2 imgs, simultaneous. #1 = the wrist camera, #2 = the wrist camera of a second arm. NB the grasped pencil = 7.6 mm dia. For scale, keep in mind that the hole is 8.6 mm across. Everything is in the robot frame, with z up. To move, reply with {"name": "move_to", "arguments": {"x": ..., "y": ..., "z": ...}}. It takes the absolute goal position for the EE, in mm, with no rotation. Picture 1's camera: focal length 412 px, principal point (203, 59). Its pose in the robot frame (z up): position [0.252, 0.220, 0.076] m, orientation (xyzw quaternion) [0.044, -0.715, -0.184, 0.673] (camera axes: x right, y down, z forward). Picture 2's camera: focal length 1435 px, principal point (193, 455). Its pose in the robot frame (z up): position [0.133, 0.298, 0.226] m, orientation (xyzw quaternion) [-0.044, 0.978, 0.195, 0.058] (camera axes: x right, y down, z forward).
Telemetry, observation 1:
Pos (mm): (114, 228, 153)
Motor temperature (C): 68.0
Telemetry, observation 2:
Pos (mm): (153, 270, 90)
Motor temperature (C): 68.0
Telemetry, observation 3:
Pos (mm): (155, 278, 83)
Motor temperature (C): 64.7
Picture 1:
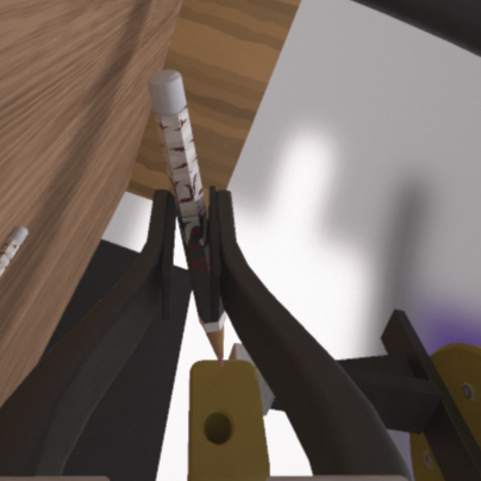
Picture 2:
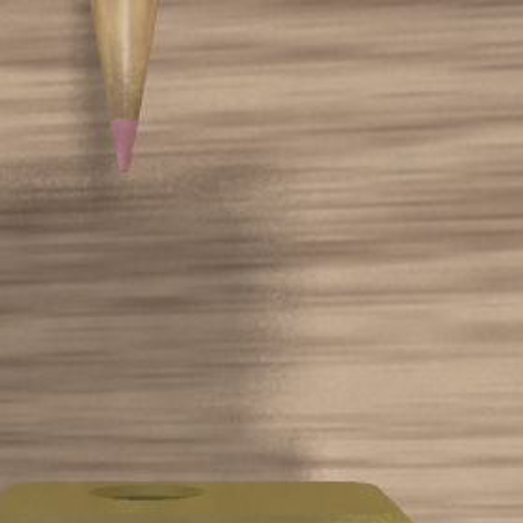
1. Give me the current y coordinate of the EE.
278 mm

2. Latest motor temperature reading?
64.7 C

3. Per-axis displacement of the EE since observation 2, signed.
(2, 8, -7)
